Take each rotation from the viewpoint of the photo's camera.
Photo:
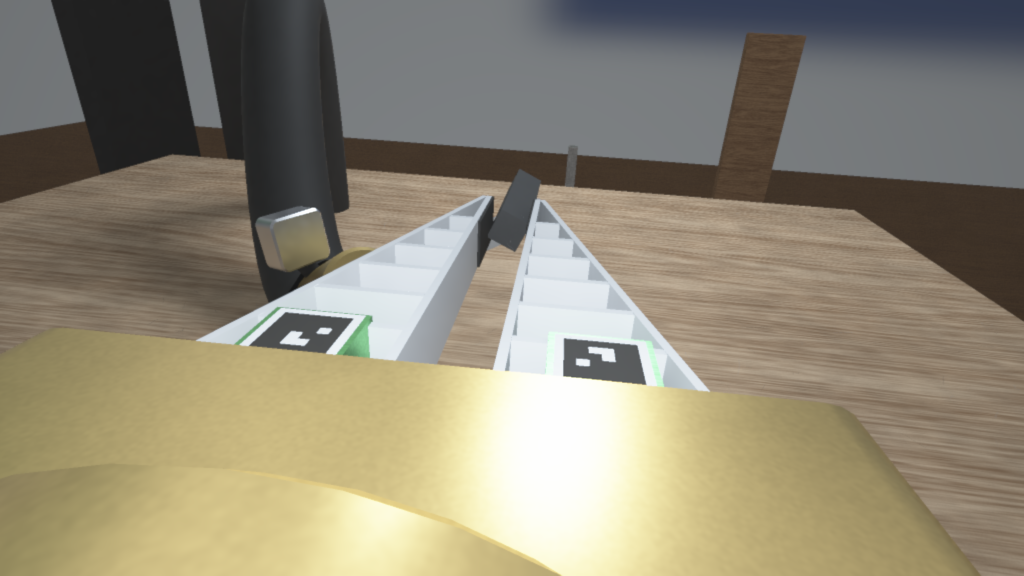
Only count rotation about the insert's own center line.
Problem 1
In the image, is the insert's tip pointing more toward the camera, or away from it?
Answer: Away
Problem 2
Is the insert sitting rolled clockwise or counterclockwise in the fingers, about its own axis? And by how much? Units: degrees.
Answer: Clockwise, 25°
